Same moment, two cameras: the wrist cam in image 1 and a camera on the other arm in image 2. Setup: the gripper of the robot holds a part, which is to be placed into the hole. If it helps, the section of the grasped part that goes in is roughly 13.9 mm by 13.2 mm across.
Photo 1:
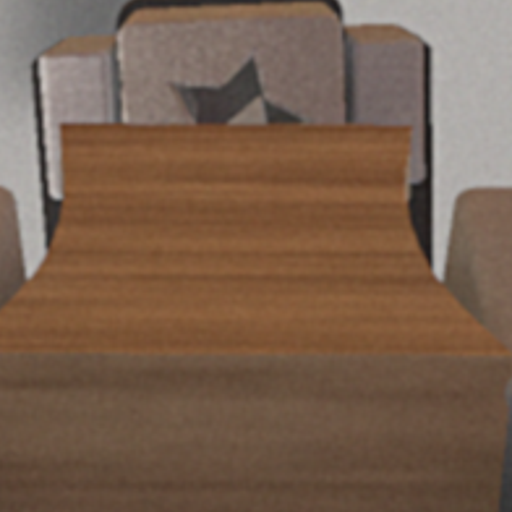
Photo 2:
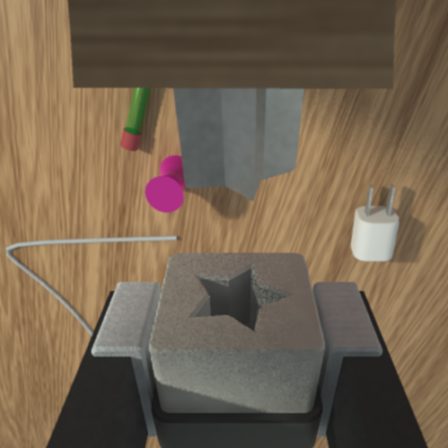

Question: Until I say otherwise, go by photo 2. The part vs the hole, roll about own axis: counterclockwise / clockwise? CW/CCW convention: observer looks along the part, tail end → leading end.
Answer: clockwise

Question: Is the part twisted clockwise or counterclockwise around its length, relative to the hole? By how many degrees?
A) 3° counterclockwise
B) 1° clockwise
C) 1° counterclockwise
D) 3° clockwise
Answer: D

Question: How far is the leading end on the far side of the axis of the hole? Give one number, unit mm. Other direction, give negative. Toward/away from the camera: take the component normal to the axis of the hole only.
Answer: +0.1

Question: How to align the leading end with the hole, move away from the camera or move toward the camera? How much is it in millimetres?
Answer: toward, 0.1 mm

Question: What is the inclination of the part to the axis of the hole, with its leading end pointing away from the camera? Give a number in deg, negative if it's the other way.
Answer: +8

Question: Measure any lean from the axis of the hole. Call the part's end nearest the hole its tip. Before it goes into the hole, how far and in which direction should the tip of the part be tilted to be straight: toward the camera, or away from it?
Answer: 8° toward the camera
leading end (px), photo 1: (235,165)
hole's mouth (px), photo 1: (234,124)
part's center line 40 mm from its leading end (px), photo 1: (234,398)
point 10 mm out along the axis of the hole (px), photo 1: (234,143)
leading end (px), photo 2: (237,170)
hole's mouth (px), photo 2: (237,294)
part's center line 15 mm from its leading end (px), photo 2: (234,36)
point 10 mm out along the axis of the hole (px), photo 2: (237,240)
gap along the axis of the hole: 20.4 mm
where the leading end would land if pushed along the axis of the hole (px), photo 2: (237,293)
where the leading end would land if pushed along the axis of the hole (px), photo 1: (234,123)

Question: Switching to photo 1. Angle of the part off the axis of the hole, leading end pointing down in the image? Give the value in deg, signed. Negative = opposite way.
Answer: -8

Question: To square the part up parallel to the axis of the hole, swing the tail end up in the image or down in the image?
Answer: up

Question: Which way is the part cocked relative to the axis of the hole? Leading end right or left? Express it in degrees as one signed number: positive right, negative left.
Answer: 0
